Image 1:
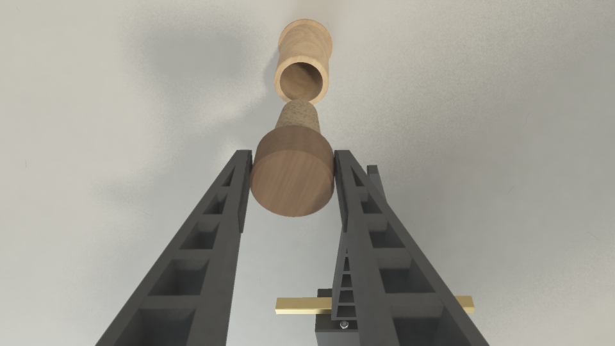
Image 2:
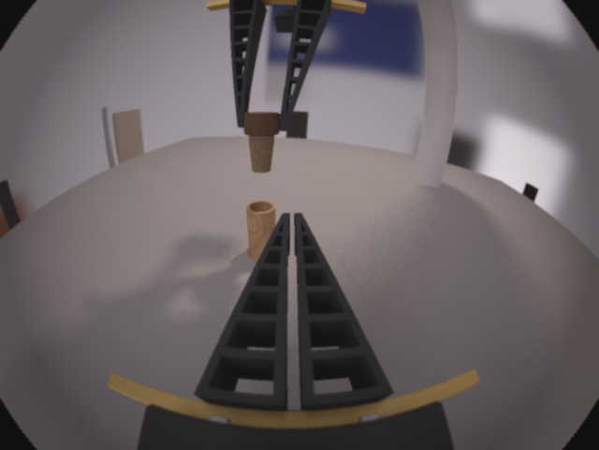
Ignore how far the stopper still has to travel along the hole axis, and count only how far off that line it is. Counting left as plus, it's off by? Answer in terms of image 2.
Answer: -0.8 mm
